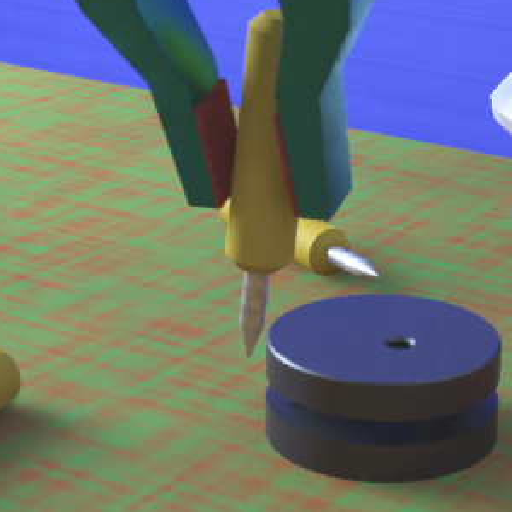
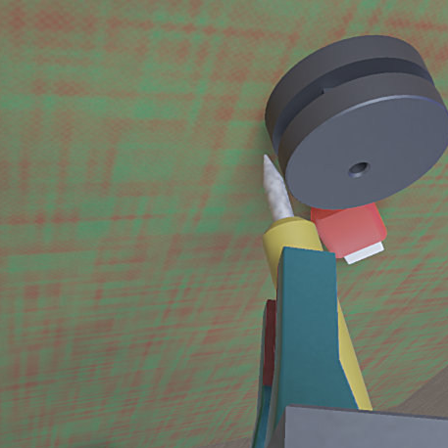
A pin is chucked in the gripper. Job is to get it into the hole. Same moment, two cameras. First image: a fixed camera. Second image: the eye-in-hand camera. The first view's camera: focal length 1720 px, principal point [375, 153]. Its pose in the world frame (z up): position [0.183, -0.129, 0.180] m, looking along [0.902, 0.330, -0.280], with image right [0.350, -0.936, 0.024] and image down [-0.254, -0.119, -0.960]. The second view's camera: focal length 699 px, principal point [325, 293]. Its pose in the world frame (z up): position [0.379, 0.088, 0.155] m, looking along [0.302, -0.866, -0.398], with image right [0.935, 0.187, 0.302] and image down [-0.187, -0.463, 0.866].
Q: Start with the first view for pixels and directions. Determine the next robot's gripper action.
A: Swing the pin's back end 6 degrees left and 2 degrees to the far side, pivoting on its tip. Move the pin 25 mm right and 18 mm to the far side. Then slide it straight in.

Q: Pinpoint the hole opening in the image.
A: [399, 342]

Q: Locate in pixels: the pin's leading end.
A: [248, 356]

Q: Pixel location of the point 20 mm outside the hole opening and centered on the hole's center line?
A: [403, 231]

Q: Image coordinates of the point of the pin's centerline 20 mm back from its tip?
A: [261, 241]

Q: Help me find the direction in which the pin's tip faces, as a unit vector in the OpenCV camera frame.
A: [-0.12, 0.94, 0.32]

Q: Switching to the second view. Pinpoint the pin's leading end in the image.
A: [265, 155]

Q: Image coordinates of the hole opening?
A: [359, 169]

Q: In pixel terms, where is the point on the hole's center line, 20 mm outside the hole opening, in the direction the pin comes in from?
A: [387, 241]

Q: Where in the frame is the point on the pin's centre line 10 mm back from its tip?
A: [277, 198]

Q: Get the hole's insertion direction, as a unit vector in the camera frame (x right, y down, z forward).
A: [-0.30, -0.87, 0.40]

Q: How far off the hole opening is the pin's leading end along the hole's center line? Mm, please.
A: 5 mm

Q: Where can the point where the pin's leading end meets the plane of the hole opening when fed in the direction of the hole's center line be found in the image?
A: [258, 137]

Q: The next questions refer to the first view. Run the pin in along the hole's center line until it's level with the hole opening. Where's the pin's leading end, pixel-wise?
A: [248, 384]
